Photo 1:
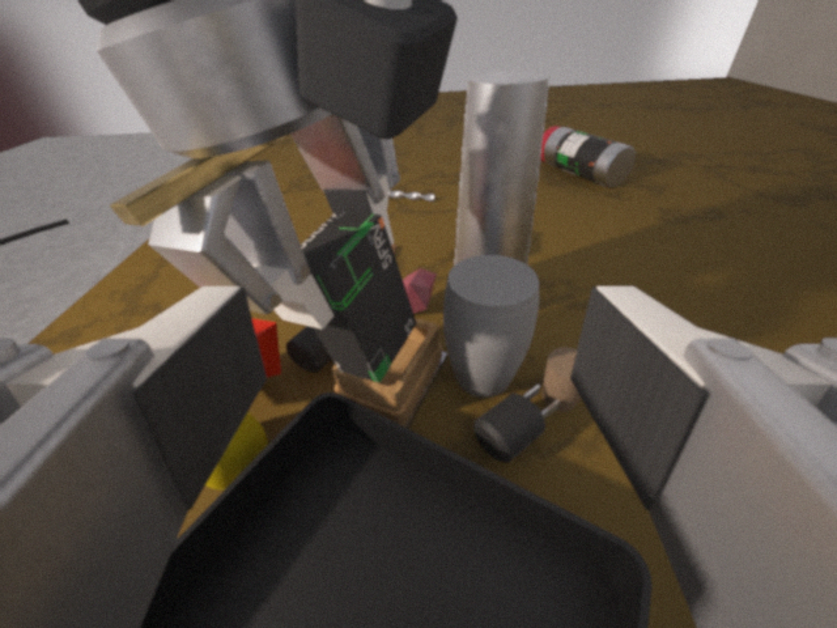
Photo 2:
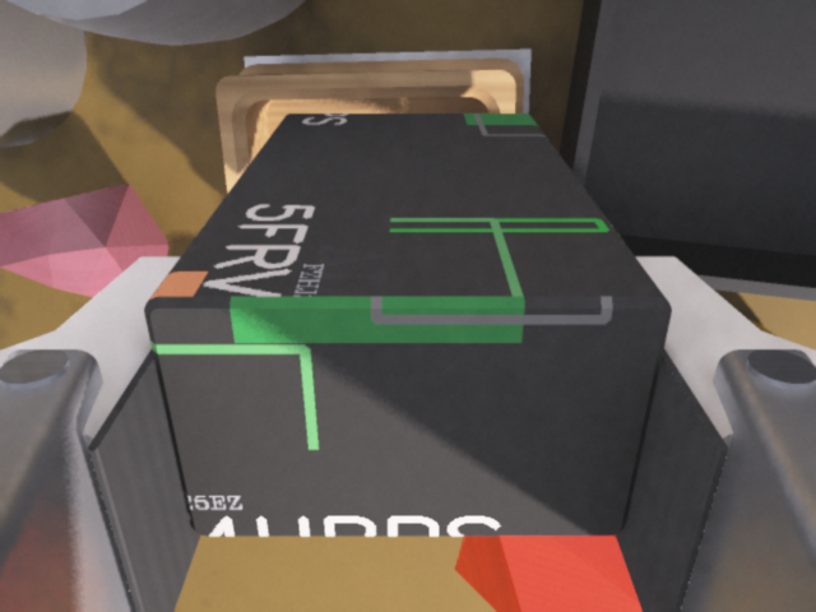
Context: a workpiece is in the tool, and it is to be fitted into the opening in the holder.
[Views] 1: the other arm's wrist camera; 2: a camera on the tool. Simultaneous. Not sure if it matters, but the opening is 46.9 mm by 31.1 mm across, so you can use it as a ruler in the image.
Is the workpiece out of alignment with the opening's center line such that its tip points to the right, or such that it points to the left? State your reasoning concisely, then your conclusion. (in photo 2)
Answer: Tip at (407,187)
50 mm back along its center line: (407,331)
If it were straight, that would be at (348,273)
The difference has a component of 57.4 px to the right
At about 9.08 px/mm, that's 57.4 / 9.08 = 6.3 mm
Its rear end leans asin(6.3 / 50) = 7° that way, so its tip points to the left
Final answer: left
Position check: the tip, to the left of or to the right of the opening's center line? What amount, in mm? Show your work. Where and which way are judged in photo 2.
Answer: Tip at (407,187), opening at (365,183)
Gap along the axis ≈ 8.9 mm
Pushed straight in, it lands at (414,179)
Its miss has a component of 48.4 px to the right
Scale that way ≈ 5.18 px/mm
Offset = 48.4 / 5.18 = 9.3 mm
Final answer: 9.3 mm right
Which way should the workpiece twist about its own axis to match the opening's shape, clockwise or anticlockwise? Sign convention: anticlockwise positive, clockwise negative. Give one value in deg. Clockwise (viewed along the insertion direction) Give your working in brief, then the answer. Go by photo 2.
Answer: Across its tip, its midline runs from (293,187) to (522,187)
Matched to the opening, that would run from (293,191) to (522,184)
So it's rolled about 2° clockwise
Final answer: 2
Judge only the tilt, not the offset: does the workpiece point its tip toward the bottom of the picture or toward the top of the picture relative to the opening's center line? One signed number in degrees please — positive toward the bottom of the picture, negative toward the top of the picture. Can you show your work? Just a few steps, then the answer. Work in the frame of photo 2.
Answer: Tip at (407,187)
50 mm back along its center line: (407,331)
If it were straight, that would be at (348,273)
The difference has a component of 58.2 px toward the bottom of the picture
At about 8.63 px/mm, that's 58.2 / 8.63 = 6.7 mm
Its rear end leans asin(6.7 / 50) = 8° that way, so its tip points toward the top of the picture
Final answer: -8
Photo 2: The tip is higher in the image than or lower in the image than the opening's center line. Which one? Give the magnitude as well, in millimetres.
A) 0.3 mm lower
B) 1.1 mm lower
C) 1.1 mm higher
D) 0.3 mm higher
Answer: C
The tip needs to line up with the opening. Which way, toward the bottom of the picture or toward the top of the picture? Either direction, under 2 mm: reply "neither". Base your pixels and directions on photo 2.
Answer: neither
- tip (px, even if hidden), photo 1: (379,346)
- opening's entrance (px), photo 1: (388,346)
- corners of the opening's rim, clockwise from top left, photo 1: (384,314), (429,327), (393,385), (342,367)
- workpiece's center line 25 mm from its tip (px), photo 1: (364,313)
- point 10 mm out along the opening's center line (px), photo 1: (386,333)
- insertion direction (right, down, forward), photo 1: [0.05, 0.76, 0.65]
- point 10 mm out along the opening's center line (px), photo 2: (355,193)
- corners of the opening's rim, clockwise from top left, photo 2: (239,101), (490,96), (487,263), (256,260)
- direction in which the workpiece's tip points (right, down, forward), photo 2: [0.00, -0.47, 0.88]
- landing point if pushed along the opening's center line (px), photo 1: (381,358)
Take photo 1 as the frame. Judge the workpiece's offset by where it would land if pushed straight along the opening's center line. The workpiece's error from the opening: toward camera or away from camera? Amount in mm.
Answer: Toward camera, 8.2 mm.
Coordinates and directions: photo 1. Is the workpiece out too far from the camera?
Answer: No
